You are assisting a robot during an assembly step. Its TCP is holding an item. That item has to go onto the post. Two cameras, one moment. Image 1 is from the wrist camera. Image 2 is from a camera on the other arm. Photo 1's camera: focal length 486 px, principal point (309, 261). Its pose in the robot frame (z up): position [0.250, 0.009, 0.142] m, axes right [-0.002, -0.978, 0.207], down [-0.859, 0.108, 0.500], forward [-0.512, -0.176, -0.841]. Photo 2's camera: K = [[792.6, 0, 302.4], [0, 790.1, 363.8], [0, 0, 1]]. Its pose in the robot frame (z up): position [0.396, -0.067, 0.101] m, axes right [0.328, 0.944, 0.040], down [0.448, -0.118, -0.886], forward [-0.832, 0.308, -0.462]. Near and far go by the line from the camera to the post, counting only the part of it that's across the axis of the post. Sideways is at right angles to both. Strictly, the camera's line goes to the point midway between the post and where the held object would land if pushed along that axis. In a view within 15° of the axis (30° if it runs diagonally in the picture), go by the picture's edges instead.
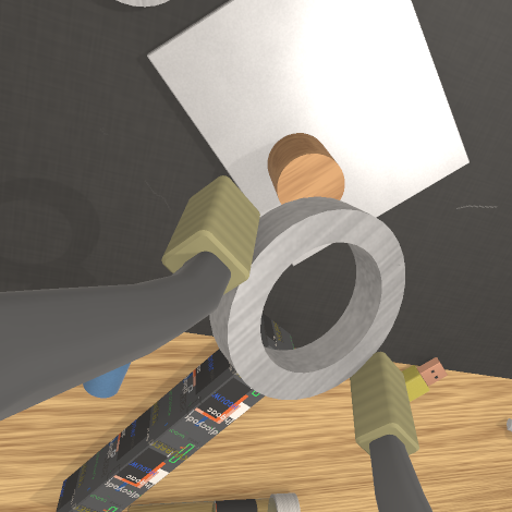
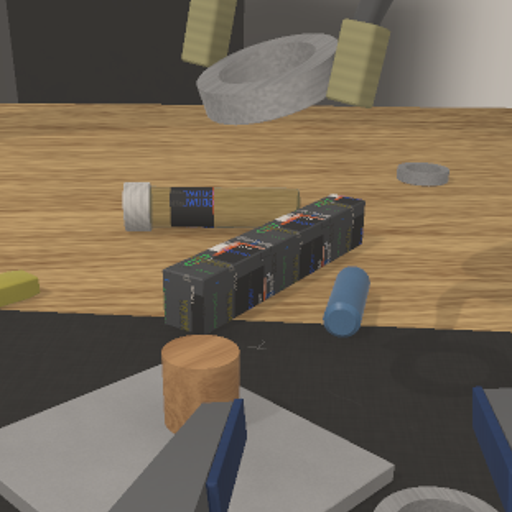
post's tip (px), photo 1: (311, 187)
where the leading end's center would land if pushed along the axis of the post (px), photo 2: (269, 360)
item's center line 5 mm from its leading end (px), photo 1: (316, 303)
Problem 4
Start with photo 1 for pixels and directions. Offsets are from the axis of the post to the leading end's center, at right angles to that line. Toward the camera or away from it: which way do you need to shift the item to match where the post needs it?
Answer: Away
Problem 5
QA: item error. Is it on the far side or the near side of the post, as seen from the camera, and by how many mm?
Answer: Near side, 17 mm
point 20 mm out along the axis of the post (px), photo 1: (325, 212)
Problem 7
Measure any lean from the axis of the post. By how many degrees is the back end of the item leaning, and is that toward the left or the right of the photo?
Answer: 19.8°, toward the right.
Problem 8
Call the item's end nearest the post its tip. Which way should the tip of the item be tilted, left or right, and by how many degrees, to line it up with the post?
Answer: Right, 19.8 degrees
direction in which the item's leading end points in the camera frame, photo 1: [-0.52, -0.37, 0.77]
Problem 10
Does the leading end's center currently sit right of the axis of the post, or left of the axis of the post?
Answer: left
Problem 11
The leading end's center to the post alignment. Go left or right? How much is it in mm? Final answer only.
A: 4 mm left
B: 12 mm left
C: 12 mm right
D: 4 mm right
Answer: C
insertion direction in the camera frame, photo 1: [-0.21, -0.50, 0.84]
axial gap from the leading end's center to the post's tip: 75 mm
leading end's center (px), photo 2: (275, 93)
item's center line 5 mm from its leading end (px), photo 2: (269, 73)
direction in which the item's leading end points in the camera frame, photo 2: [0.25, 0.76, 0.60]
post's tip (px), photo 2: (200, 351)
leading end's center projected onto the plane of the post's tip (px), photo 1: (255, 158)
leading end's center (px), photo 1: (302, 291)
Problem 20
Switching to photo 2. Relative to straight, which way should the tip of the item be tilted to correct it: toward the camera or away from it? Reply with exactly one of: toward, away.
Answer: toward
